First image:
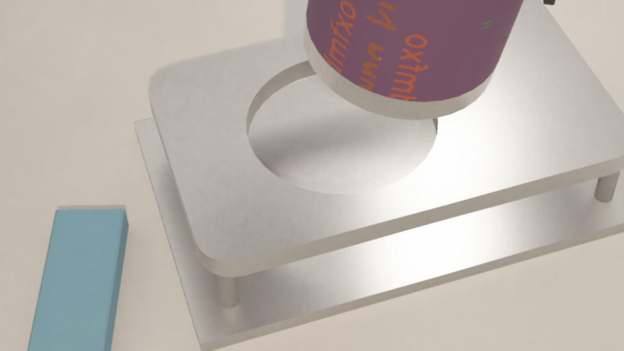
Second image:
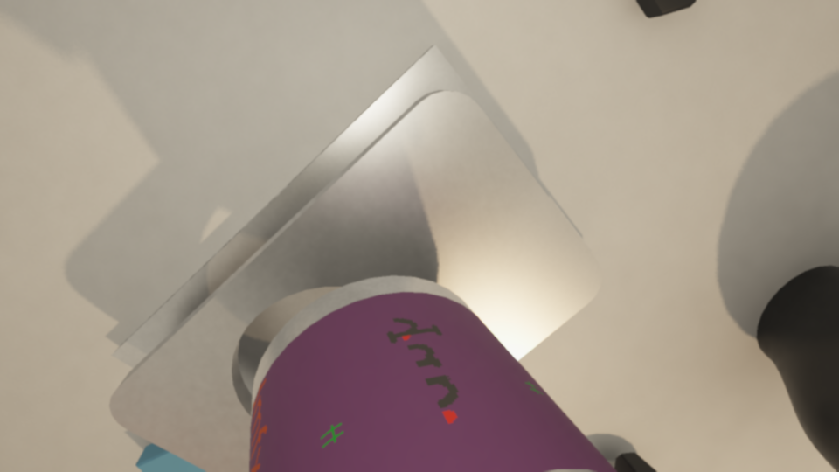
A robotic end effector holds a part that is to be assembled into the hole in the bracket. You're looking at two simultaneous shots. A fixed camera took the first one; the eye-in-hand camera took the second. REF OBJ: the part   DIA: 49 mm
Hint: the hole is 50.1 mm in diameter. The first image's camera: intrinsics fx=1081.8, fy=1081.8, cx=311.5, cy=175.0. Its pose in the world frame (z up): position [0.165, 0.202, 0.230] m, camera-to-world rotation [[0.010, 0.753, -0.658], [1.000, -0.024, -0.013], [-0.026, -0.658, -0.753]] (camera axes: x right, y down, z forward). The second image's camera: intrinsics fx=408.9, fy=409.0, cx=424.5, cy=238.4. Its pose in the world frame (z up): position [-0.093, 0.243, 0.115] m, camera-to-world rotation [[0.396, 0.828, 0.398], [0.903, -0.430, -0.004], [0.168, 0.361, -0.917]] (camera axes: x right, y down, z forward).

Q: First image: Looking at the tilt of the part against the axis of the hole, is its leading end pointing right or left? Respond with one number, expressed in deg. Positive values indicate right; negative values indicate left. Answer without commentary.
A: -10
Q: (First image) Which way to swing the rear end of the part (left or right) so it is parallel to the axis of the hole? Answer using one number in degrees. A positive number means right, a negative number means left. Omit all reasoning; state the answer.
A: -10
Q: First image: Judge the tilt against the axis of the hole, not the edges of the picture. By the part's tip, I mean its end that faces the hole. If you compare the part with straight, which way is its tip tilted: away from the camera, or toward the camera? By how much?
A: Away from the camera, 4 degrees
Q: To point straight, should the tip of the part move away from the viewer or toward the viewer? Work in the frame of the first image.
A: toward
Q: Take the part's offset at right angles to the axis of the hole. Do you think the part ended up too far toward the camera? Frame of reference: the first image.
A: No
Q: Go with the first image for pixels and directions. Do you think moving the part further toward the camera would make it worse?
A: No
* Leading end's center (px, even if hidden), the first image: (397, 50)
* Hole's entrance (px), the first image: (341, 120)
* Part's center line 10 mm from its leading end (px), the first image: (405, 22)
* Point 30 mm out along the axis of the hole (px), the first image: (341, 33)
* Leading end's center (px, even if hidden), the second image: (377, 376)
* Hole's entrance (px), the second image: (335, 372)
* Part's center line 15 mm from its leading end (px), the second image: (397, 429)
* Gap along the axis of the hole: 18.0 mm
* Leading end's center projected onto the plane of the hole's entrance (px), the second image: (373, 328)
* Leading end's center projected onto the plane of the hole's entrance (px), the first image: (395, 100)
